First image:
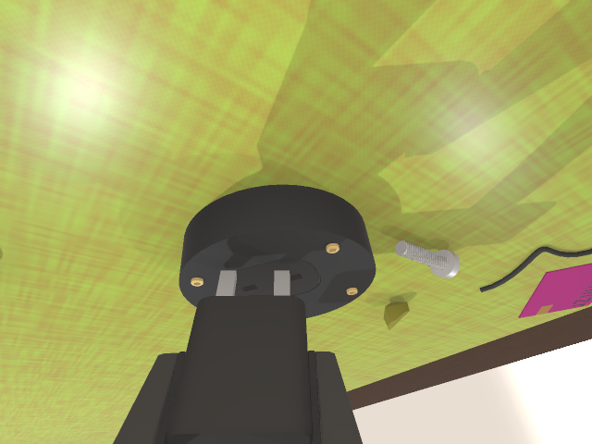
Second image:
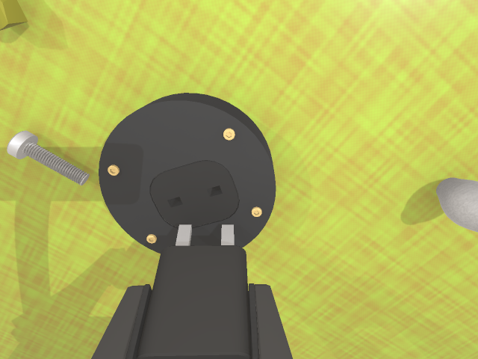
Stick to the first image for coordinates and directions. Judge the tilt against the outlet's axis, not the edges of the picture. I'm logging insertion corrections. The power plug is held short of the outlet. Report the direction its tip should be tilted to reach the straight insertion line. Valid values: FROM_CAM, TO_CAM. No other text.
TO_CAM

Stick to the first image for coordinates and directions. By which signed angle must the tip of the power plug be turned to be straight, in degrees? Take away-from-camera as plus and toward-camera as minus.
-14°

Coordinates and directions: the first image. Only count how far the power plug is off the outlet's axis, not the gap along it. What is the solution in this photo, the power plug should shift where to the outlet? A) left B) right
B

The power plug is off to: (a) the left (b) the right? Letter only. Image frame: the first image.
a

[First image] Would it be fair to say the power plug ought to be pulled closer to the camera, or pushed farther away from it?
pushed

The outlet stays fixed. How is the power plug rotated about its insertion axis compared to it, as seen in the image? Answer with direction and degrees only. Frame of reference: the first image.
clockwise 20 degrees

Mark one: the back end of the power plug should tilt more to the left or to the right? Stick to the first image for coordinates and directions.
right

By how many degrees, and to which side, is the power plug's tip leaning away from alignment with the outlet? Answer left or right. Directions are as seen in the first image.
5 degrees, right
